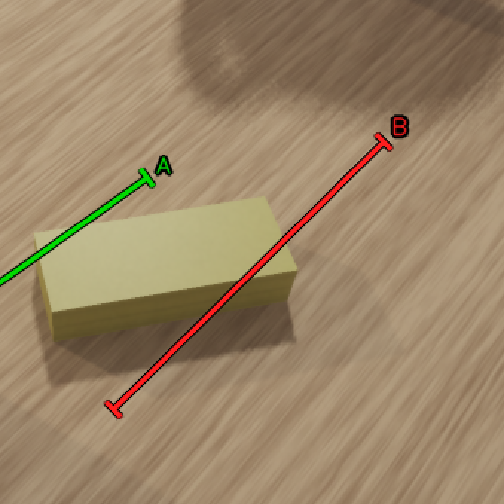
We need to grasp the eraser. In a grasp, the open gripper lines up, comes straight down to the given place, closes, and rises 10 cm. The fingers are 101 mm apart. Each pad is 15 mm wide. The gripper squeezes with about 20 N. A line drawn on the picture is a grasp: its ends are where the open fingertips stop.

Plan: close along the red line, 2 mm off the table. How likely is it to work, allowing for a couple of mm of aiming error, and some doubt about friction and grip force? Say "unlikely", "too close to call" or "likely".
unlikely
